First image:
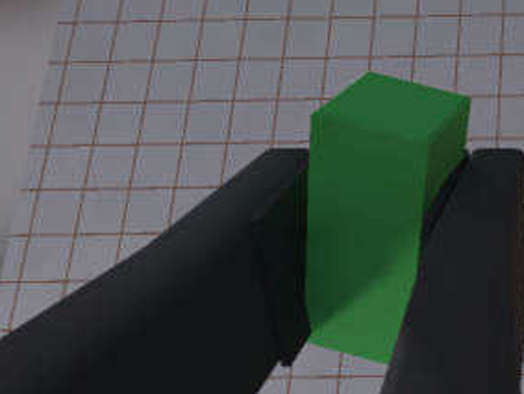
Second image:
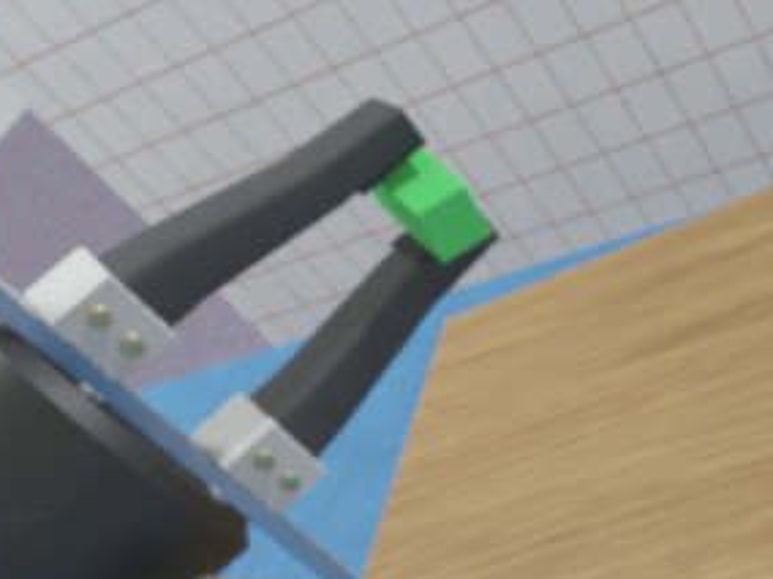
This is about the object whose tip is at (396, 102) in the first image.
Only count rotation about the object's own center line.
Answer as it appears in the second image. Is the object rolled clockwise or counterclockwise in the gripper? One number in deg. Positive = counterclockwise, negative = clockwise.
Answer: -8
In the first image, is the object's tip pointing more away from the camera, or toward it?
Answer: toward
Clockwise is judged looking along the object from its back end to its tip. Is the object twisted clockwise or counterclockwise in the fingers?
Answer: counterclockwise
